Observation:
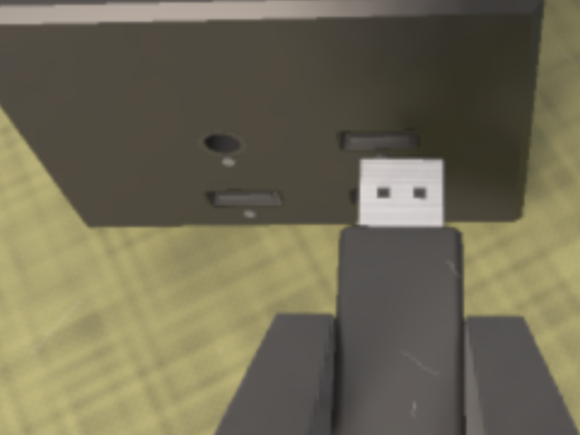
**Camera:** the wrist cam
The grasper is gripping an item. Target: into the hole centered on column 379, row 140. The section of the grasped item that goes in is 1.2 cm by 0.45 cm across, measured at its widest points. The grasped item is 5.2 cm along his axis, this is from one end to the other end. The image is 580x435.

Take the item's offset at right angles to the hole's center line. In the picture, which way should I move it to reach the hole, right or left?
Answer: left

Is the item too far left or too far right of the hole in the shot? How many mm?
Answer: Right, 3.5 mm

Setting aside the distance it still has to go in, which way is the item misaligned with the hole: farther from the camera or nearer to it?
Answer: Nearer

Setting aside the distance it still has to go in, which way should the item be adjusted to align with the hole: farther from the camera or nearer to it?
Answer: Farther

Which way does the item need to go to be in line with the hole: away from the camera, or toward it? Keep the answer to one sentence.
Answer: It needs to go away from the camera.
